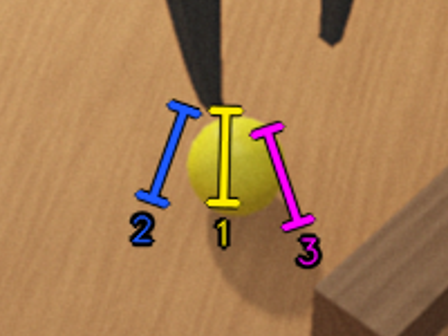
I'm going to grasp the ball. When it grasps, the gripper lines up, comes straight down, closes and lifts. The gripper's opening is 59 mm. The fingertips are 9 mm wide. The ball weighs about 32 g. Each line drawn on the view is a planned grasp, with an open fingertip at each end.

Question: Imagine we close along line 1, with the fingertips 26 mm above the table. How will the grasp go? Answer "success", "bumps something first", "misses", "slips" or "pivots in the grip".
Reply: success
